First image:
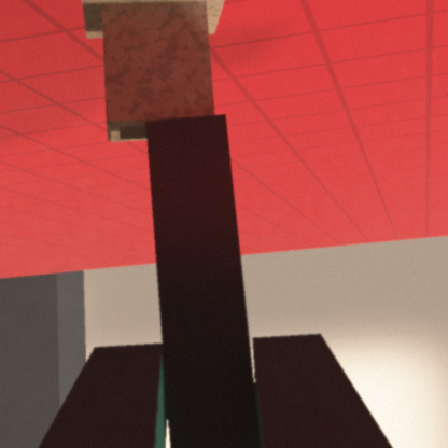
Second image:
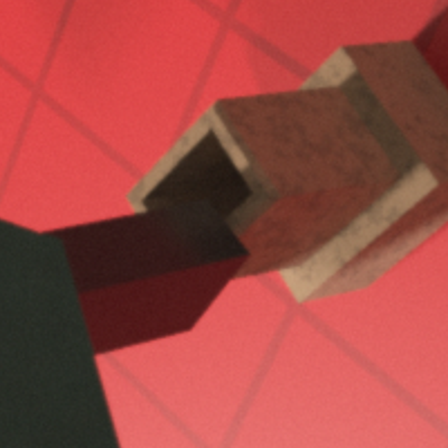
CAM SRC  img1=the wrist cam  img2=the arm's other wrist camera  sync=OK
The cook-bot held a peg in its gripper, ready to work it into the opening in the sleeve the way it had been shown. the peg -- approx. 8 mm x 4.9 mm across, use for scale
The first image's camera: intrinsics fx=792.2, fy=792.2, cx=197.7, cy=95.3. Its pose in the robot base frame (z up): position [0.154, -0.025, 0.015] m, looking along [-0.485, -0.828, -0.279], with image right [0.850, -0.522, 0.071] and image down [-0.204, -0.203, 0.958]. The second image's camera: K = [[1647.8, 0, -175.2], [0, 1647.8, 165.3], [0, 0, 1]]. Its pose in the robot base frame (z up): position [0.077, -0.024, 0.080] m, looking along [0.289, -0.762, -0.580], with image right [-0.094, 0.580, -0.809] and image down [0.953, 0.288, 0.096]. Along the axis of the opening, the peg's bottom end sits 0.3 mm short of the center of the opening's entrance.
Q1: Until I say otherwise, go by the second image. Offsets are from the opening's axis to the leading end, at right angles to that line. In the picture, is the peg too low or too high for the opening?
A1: It's too low in the picture.

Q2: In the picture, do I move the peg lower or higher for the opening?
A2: Move it higher in the picture.

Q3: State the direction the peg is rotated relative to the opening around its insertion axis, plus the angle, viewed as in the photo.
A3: counterclockwise, 7°

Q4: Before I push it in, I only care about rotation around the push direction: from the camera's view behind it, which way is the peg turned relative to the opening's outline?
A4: Counterclockwise
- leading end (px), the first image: (186, 124)
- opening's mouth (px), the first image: (159, 131)
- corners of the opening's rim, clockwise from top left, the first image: (119, 127), (201, 123), (196, 136), (119, 139)
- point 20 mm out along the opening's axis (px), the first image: (171, 327)
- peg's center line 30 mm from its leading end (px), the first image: (215, 442)
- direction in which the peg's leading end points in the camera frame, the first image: [-0.09, -0.95, 0.29]
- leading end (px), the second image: (198, 265)
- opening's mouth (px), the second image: (195, 197)
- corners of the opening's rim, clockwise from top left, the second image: (211, 127), (253, 192), (179, 264), (140, 200)
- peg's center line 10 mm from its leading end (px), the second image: (92, 290)
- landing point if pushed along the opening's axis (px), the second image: (201, 265)
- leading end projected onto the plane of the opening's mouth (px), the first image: (186, 121)
